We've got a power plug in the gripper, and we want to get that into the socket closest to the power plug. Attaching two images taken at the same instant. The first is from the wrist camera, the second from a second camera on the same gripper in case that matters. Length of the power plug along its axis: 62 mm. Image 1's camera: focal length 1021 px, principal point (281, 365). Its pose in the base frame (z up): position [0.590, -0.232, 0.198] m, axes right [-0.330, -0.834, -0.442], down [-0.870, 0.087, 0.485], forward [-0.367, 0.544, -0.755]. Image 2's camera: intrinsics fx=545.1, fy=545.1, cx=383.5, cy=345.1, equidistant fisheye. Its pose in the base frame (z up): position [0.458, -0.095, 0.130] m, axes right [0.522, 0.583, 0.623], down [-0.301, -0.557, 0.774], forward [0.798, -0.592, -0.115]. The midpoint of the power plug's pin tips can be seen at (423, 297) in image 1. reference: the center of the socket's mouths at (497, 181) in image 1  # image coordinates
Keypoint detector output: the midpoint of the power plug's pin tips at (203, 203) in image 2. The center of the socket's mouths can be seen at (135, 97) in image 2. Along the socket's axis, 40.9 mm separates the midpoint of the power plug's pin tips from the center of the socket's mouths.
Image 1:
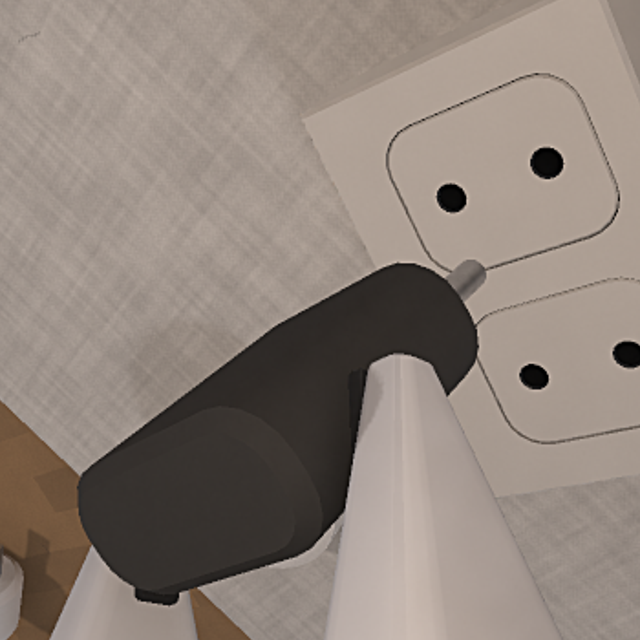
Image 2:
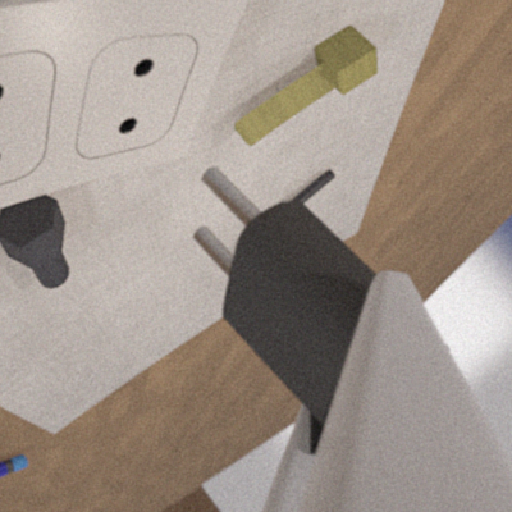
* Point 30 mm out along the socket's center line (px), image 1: (443, 248)
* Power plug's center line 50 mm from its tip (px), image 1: (238, 463)
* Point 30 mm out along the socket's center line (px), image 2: (189, 171)
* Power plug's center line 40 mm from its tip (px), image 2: (325, 332)
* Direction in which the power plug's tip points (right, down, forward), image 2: [-0.70, -0.71, 0.10]
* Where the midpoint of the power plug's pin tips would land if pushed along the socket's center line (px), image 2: (125, 96)
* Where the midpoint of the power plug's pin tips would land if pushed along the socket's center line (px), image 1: (499, 198)

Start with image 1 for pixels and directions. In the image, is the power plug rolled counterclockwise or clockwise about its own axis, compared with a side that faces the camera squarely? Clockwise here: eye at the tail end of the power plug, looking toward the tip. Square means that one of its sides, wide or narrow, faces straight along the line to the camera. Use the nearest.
Clockwise

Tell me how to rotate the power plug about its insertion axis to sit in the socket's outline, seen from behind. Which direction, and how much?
Clockwise, 9 degrees

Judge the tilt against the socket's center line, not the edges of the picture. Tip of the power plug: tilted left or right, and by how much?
Right by 5°

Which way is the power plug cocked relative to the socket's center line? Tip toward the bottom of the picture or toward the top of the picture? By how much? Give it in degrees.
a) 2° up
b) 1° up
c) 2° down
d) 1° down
c

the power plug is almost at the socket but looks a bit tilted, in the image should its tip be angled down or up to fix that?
its tip should be angled up.

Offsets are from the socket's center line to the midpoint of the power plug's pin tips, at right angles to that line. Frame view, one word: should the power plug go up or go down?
up

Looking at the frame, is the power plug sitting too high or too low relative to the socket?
Too low

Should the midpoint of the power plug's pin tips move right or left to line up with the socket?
Left
